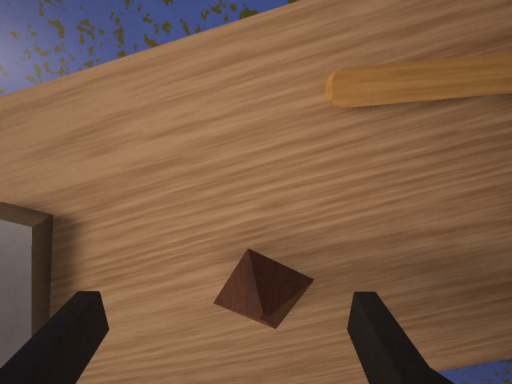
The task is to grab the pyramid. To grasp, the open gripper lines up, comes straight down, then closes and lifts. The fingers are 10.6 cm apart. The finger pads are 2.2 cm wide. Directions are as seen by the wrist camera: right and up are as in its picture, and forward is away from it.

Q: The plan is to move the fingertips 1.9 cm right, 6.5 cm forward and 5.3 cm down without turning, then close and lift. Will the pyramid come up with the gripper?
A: No

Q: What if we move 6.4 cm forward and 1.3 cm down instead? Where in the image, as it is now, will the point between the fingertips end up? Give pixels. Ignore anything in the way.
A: (238, 286)

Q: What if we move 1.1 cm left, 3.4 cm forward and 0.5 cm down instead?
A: (216, 291)

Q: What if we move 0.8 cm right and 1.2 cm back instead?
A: (246, 326)

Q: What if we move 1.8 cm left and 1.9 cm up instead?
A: (187, 267)
